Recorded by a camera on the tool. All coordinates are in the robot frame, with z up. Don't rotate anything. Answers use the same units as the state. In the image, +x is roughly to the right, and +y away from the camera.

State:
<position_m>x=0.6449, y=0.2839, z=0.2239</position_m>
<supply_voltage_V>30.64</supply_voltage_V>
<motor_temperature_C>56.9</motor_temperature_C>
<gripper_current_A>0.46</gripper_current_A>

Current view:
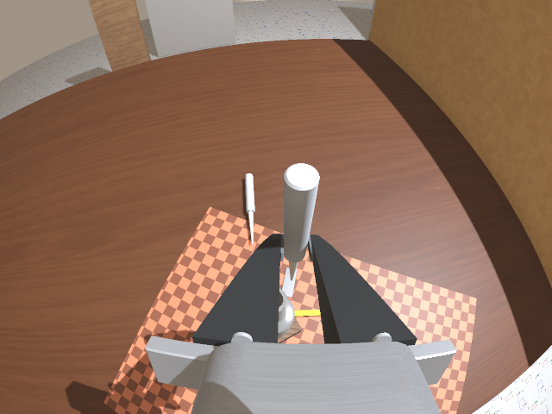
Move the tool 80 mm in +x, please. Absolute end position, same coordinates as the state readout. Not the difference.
x=0.7249, y=0.2839, z=0.2239

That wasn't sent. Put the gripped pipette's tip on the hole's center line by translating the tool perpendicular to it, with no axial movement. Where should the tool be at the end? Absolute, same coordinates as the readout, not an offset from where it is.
x=0.6298, y=0.2699, z=0.2239
